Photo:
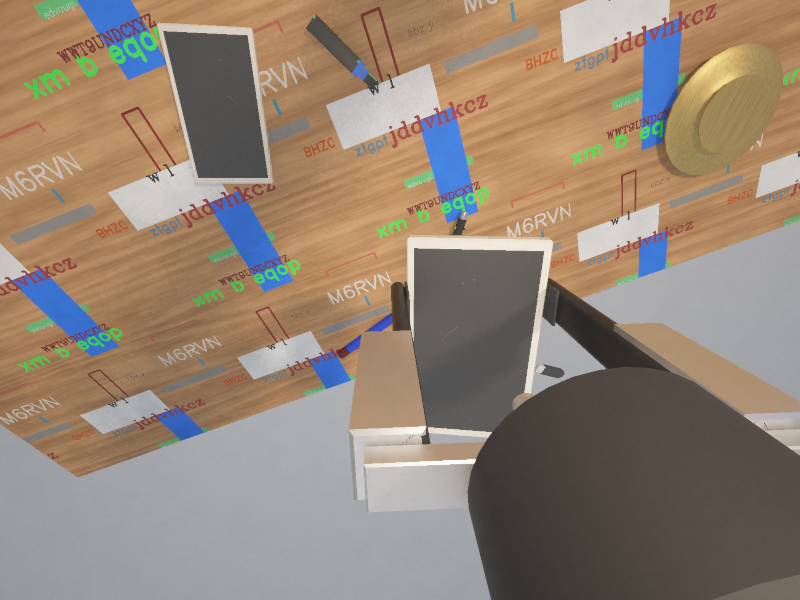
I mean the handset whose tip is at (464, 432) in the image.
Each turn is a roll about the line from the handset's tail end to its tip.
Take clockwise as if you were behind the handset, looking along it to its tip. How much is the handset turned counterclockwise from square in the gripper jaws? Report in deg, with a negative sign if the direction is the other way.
-9

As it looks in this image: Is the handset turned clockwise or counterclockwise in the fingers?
Clockwise
